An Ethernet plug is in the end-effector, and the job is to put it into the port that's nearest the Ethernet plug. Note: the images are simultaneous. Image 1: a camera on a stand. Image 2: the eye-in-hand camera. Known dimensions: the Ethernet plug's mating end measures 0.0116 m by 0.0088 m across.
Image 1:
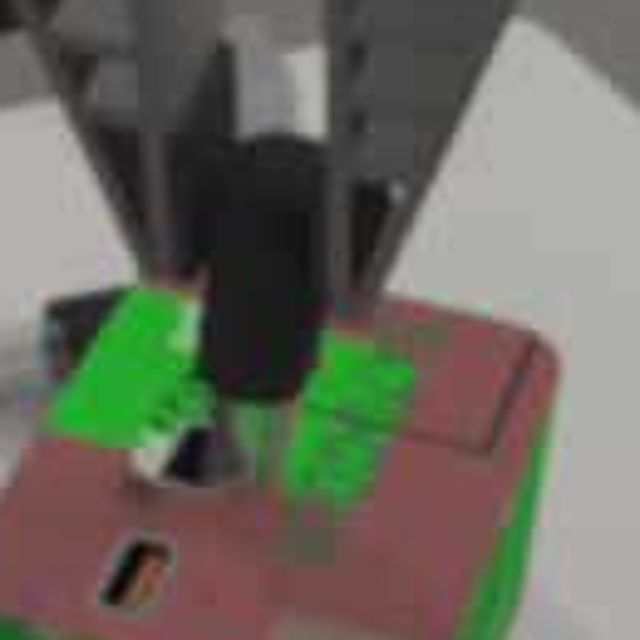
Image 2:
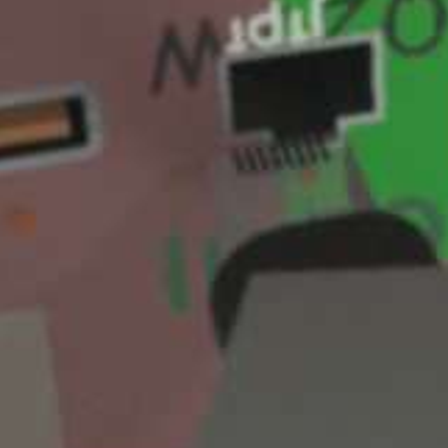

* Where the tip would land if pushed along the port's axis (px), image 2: (269, 154)
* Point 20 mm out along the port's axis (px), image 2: (358, 225)
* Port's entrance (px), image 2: (302, 87)
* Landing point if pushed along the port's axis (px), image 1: (240, 483)
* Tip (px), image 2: (276, 173)
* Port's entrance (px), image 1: (201, 456)
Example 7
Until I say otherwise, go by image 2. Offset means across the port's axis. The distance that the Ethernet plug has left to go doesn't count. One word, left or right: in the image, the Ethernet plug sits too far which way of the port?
left
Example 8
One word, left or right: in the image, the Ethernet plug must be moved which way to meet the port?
right
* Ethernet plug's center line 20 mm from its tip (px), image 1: (261, 331)
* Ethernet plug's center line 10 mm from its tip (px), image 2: (305, 245)
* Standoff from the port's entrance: 2.8 mm
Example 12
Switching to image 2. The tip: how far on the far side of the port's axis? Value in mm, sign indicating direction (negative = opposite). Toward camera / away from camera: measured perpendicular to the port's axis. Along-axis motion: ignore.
5.1
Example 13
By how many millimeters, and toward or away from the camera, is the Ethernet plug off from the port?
5.1 mm away from the camera.
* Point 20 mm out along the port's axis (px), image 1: (212, 326)
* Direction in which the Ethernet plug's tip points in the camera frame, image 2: [-0.26, -0.52, 0.81]
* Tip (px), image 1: (241, 465)
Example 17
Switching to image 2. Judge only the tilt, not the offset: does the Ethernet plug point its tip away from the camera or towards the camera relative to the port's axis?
Towards
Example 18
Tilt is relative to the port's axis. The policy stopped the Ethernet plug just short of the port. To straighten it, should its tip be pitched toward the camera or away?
Its tip should be pitched away from the camera.
